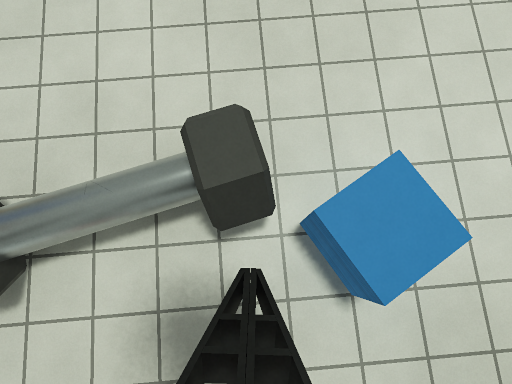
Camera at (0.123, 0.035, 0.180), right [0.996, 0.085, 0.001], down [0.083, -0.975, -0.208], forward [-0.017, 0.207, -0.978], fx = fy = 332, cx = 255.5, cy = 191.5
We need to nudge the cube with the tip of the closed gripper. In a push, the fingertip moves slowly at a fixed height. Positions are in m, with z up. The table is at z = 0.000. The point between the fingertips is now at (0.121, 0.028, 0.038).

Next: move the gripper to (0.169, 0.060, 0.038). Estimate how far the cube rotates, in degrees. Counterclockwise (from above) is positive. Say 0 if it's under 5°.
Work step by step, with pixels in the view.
The push goes from (250, 279) to (368, 212).
In the view, it goes mostly right.
The center of mass is at (373, 229). Projected to the push's height, it's at (385, 225).
The push's line passes above the center of mass.
Pushing right, above the center of mass, turns it clockwise.
Answer: -24

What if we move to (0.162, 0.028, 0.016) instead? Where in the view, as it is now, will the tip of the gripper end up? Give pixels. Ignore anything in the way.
(337, 284)

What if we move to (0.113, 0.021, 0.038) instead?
(229, 294)
